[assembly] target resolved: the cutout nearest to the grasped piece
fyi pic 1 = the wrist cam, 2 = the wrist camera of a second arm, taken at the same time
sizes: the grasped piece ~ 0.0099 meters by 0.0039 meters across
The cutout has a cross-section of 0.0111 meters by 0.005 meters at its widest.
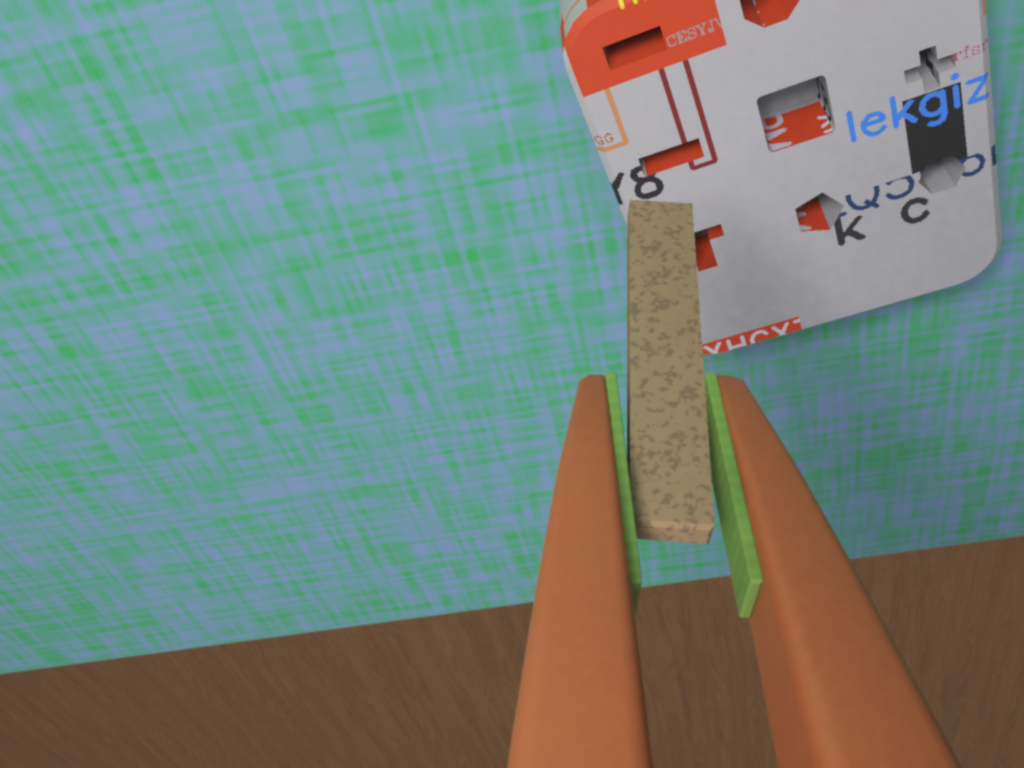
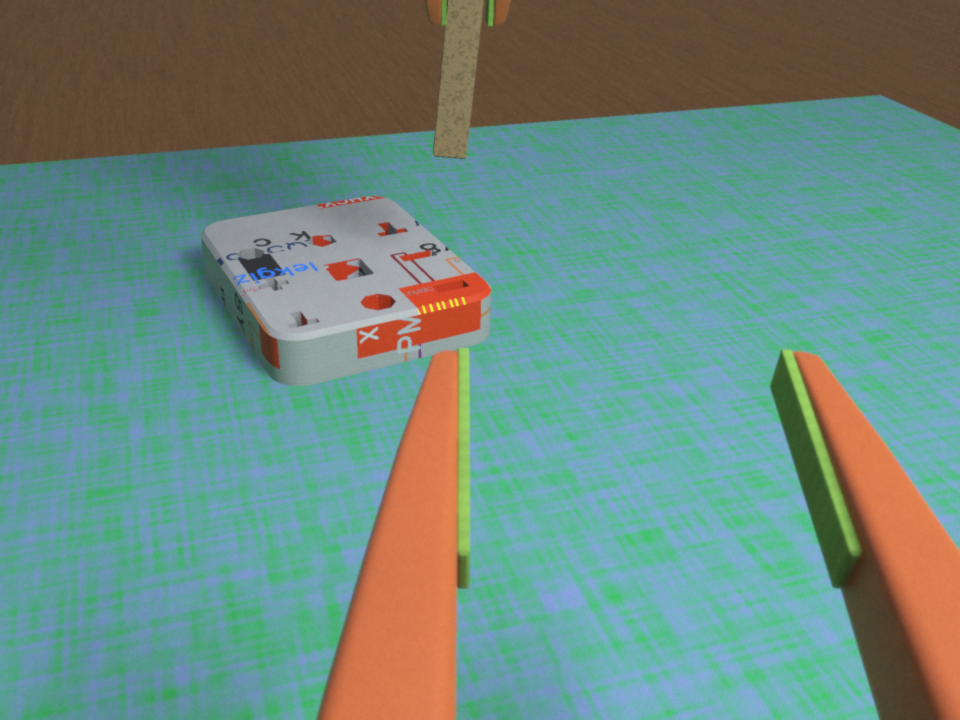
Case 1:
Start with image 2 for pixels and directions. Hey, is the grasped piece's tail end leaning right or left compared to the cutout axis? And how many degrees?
Right, 5°
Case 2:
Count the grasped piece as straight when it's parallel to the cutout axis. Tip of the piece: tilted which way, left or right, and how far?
5° to the left
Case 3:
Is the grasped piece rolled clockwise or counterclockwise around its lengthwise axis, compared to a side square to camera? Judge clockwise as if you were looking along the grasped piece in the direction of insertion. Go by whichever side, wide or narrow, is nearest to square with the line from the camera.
Counterclockwise
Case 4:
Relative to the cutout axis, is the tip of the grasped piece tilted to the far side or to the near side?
Near side
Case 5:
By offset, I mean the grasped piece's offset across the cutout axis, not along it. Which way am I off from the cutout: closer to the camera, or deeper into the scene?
Deeper into the scene.
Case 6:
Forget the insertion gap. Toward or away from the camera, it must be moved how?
Toward the camera
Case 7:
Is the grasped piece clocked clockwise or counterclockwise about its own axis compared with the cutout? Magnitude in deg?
Clockwise, 23°
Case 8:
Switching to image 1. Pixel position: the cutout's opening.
(634,48)
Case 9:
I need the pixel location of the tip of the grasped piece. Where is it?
(659,209)
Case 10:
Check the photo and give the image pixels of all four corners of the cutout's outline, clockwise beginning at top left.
(601,47), (660,25), (667,49), (610,70)
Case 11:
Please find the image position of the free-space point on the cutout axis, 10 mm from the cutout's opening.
(640,75)
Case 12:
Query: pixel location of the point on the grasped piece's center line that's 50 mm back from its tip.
(667,451)
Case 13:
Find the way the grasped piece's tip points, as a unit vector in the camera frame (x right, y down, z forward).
[0.08, -0.73, 0.68]
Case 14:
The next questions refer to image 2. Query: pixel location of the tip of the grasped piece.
(449,156)
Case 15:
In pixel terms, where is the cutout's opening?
(451,286)
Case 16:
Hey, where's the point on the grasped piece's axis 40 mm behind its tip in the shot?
(463,20)
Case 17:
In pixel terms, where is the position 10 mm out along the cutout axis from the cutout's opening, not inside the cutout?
(451,257)
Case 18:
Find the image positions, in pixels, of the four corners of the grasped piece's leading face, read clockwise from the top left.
(434,153), (463,156), (464,159), (434,156)
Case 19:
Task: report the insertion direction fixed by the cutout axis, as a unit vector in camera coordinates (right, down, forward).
[-0.02, 0.86, 0.52]
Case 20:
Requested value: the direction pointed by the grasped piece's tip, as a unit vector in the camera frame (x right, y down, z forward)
[-0.12, 0.88, 0.47]
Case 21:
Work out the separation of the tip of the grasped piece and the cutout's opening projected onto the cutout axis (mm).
40.5 mm
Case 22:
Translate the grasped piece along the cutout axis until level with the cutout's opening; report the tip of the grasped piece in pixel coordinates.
(448,276)
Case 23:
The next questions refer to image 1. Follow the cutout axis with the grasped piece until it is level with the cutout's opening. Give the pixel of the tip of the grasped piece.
(633,84)
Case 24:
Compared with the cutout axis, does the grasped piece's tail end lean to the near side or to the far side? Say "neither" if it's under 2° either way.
neither
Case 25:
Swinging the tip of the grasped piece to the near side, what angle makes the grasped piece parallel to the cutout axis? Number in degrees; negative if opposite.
-1
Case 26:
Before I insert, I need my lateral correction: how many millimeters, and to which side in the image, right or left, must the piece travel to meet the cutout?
1.6 mm, right
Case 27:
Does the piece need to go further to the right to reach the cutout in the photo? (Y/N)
Y
